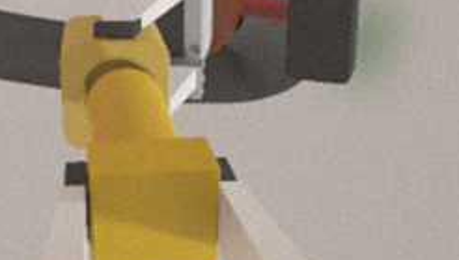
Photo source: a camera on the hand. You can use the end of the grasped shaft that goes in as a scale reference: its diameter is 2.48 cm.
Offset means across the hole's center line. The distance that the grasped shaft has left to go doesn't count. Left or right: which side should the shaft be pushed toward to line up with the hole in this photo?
left

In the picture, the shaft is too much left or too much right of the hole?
Too much right

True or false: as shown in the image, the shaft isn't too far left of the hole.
True

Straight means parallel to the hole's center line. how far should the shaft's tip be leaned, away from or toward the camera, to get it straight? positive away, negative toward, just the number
+6°

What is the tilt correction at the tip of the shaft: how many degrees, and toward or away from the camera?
6° away from the camera

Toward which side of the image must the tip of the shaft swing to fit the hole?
Right

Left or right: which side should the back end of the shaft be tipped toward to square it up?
Left

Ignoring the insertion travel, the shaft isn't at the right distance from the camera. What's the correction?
Move it farther from the camera.
